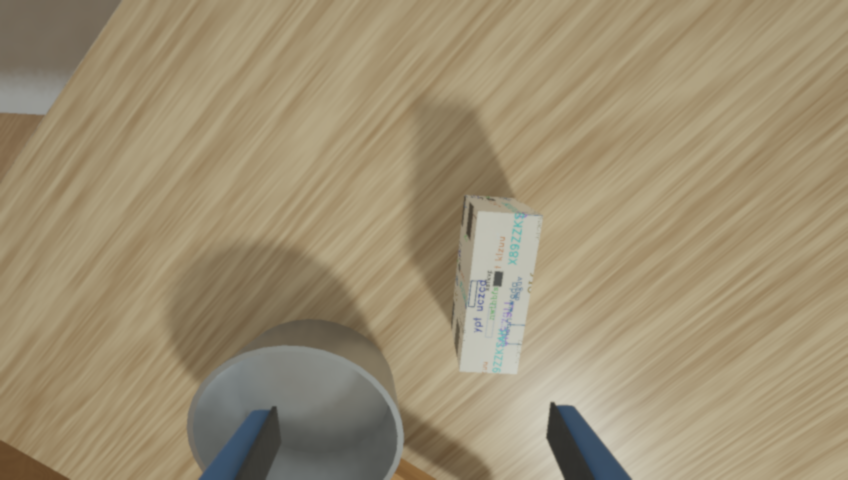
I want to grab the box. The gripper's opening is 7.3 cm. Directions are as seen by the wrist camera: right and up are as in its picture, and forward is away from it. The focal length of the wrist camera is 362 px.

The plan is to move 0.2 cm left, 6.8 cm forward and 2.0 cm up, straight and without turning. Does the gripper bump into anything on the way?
No

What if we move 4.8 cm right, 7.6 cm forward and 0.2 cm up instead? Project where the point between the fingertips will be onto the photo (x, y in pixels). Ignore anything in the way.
(518, 338)

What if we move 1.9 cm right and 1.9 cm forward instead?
(474, 392)

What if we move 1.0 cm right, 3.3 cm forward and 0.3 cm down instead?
(444, 385)

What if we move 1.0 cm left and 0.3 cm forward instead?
(378, 416)

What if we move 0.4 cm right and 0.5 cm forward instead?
(429, 413)
